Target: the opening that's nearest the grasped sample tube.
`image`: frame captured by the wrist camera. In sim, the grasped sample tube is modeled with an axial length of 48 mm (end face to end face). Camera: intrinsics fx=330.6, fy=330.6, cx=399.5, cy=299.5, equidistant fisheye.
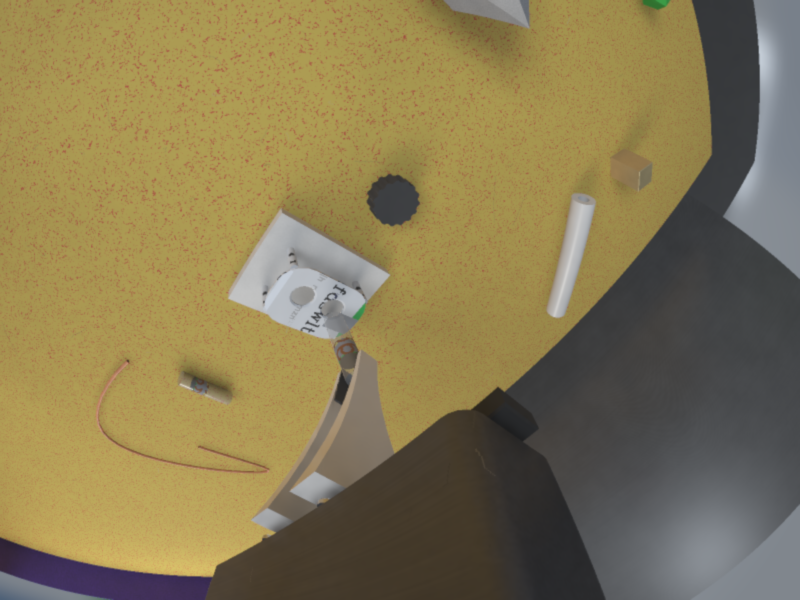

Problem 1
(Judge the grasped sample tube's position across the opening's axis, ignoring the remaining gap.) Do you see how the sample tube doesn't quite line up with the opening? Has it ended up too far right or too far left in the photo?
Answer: It's ended up too far left.
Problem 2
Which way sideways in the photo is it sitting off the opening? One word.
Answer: left
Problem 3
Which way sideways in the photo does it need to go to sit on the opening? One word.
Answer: right
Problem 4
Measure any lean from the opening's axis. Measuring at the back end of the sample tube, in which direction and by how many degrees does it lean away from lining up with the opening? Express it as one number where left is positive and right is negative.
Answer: -2°
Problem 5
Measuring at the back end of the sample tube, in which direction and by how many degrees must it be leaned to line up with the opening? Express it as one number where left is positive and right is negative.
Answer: +2°
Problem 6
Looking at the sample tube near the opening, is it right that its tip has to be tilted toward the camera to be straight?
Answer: Yes
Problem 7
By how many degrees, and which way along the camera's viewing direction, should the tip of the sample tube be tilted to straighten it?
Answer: 4° toward the camera
